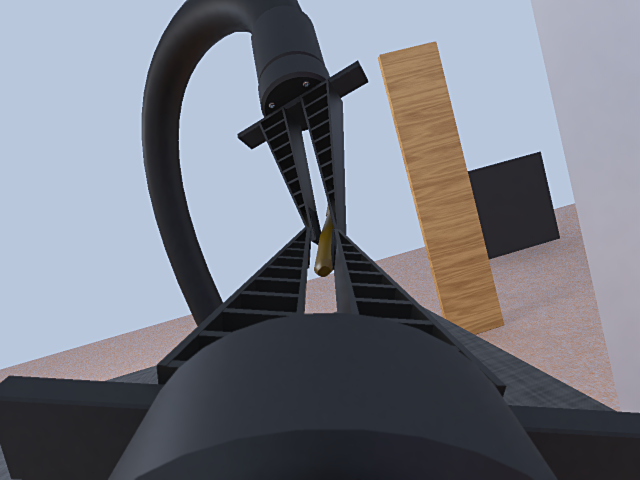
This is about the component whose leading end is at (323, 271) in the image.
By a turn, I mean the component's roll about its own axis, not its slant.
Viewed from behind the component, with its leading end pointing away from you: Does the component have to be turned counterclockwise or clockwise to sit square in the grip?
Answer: counterclockwise

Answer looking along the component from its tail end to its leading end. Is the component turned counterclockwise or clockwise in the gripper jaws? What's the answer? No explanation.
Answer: clockwise

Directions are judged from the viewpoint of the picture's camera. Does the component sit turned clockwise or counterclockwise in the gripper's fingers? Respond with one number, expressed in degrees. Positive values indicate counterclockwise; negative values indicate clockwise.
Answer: 26
